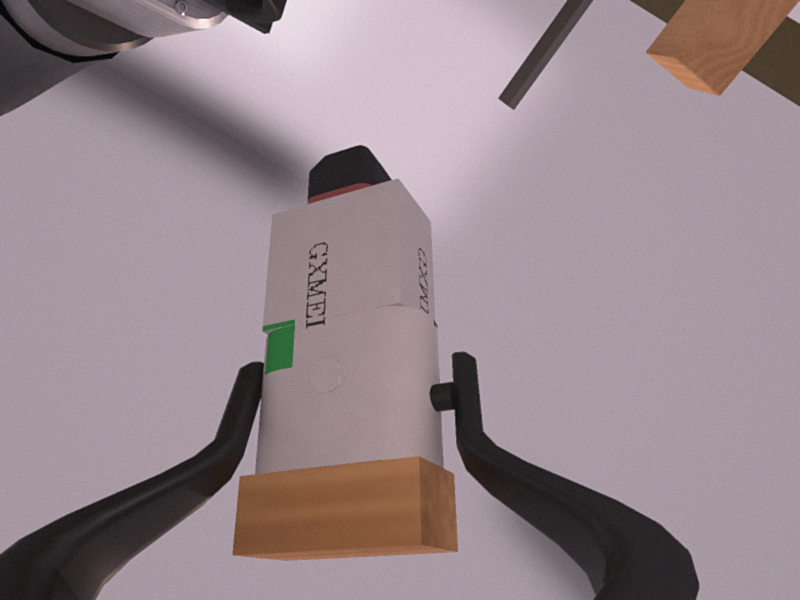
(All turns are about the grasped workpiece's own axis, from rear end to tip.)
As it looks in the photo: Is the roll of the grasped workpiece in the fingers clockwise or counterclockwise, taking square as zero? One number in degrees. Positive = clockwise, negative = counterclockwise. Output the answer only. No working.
-18.8
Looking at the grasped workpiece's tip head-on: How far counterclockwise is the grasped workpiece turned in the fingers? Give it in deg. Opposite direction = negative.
-18.8
